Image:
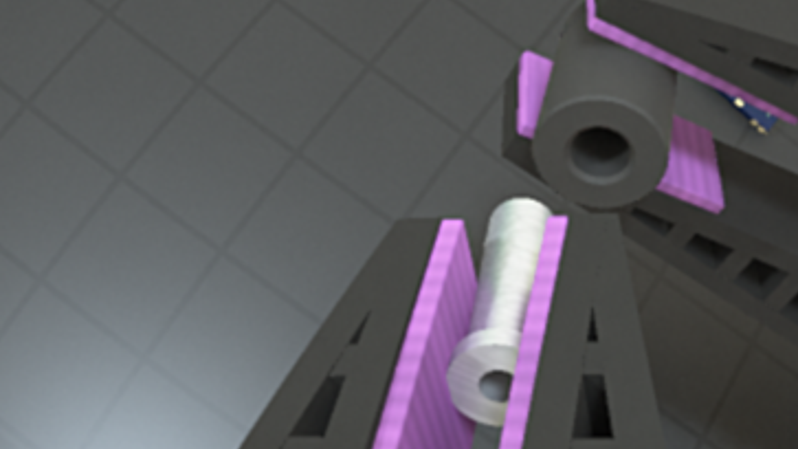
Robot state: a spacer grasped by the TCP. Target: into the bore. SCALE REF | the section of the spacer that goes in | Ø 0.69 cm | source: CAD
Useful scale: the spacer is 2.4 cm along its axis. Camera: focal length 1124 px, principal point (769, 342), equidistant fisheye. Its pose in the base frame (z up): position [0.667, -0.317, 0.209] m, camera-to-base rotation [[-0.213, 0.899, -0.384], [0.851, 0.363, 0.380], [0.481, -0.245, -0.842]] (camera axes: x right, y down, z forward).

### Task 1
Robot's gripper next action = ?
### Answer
Tilt the spacer's rear end 2.8° left and 6.5° farther from the camera, pivoting on its tip. Move the spacer 6.6 mm right and 5.0 mm farther from the camera. Then slide it straight in.
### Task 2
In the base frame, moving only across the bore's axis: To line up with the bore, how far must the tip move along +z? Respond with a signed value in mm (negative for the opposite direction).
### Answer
-2.8
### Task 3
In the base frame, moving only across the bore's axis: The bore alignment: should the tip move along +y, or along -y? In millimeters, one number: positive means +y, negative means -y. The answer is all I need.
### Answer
7.8
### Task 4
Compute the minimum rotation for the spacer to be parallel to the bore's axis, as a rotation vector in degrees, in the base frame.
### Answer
[0, 7, -1]
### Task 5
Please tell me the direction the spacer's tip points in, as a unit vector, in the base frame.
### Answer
[-0.85, -0.02, -0.53]
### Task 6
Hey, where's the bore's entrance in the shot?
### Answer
(599, 155)
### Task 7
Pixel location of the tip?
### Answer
(522, 227)
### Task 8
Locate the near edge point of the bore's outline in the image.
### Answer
(605, 130)
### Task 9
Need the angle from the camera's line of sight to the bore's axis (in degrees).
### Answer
36.2°
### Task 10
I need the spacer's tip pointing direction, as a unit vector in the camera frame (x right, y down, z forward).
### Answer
[-0.09, -0.63, 0.77]
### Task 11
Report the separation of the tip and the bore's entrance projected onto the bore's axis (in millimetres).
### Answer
21.5 mm
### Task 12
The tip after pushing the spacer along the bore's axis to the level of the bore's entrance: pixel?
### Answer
(551, 110)
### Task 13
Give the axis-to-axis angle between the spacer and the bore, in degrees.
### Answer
7.1°
